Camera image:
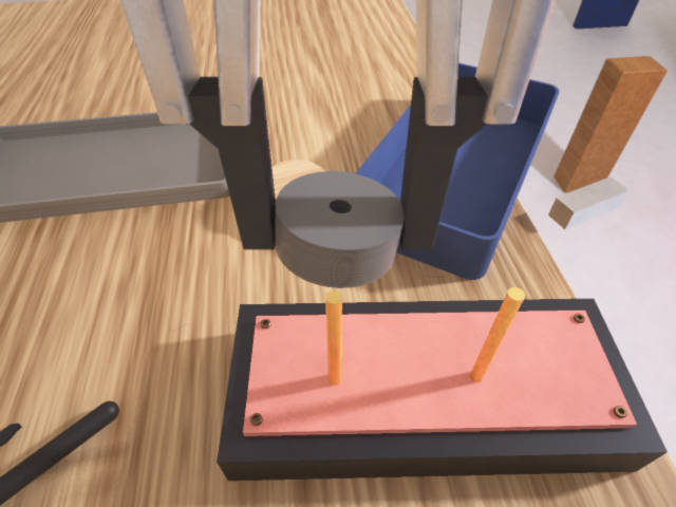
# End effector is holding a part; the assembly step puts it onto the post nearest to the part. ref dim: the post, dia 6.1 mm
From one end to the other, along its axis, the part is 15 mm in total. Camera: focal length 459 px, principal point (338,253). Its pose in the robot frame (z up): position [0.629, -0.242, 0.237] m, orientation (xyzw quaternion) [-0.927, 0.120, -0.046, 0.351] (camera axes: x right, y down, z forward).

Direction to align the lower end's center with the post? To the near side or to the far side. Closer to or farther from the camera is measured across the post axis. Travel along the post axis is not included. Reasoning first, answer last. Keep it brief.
Lower end at (335,244), post at (333,297)
Gap along the axis ≈ 30.8 mm
Pushed straight on, it lands at (336,301)
Its miss has a component of 4.7 px to the near side
Scale that way ≈ 2.21 px/mm
Offset = 4.7 / 2.21 = 2.1 mm
=> Far side
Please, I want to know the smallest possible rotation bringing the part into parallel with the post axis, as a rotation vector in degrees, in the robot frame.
[5, -7, 0]
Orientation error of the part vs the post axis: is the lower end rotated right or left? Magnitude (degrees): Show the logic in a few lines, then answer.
Lower end at (335,244)
10 mm back along its center line: (338,220)
If it were straight, that would be at (335,222)
The difference has a component of 3.2 px right
At about 3.32 px/mm, that's 3.2 / 3.32 = 1.0 mm
Its back end leans asin(1.0 / 10) = 6° that way, so its lower end points left
=> Left, 6°
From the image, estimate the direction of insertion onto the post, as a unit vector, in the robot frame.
[0.00, 0.00, -1.00]
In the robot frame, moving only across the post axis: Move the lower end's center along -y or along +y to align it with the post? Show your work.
Move right ≈ -0.8 mm, along [0.97, -0.24, 0.00]
Move to the far side ≈ 2.1 mm, along [0.24, 0.97, 0.00]
y: -0.8 × -0.24 + 2.1 × 0.97 = 2.2 mm
=> +y
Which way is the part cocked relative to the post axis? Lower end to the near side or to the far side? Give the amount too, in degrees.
Near side, 6°
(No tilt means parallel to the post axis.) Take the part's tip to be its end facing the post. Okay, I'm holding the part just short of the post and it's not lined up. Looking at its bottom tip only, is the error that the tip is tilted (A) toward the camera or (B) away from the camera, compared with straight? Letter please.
A
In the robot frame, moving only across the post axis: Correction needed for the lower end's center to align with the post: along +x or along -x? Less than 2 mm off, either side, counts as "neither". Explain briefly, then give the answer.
Move right ≈ -0.8 mm, along [0.97, -0.24, 0.00]
Move to the far side ≈ 2.1 mm, along [0.24, 0.97, 0.00]
x: -0.8 × 0.97 + 2.1 × 0.24 = -0.3 mm
=> neither
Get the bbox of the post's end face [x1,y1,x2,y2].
[325, 290, 342, 303]
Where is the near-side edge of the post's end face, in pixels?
(333,303)
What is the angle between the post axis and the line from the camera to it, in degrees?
36°
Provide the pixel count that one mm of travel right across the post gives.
2.7
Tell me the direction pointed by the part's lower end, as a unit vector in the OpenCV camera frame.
[-0.10, 0.74, 0.67]
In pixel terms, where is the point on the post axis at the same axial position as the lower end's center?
(333,240)
